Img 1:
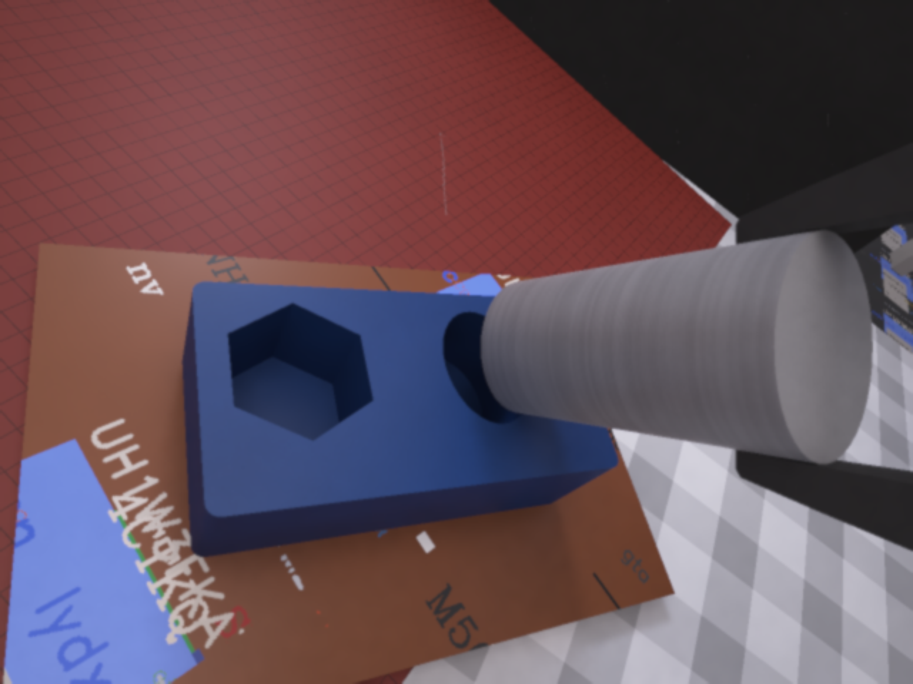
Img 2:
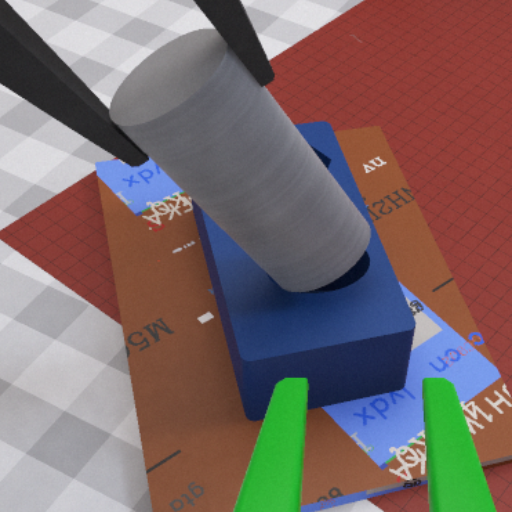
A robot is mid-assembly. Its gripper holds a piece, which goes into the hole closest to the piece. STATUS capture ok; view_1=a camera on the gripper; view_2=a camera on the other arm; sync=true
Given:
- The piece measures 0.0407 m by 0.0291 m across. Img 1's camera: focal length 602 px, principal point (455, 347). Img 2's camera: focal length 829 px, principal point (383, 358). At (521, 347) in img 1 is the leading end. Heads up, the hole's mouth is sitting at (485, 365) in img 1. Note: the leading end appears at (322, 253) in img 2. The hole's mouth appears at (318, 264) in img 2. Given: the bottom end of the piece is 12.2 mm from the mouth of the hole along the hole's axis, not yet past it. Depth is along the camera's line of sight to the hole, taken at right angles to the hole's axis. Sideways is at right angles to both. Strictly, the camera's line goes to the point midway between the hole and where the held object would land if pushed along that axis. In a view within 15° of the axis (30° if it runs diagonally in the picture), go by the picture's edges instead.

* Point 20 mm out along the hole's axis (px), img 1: (516, 332)
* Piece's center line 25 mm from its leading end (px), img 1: (573, 347)
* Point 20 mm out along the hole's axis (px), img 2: (319, 226)
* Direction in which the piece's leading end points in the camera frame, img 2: [0.41, 0.43, 0.80]
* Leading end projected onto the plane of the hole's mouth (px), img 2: (321, 275)
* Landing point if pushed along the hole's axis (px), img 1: (502, 366)
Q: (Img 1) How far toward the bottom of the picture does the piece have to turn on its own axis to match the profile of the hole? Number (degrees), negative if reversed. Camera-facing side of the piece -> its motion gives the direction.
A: 0.0
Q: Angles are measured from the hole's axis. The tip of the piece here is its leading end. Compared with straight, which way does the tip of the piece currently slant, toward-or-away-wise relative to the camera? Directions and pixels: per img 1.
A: Away from the camera
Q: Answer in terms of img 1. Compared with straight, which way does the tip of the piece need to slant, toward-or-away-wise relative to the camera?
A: Toward the camera
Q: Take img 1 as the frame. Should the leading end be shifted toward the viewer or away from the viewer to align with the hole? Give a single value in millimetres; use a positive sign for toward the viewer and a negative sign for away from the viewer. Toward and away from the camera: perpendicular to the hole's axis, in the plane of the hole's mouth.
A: +4.8
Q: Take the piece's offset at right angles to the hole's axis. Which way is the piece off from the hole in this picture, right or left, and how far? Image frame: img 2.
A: Right, 1.3 mm
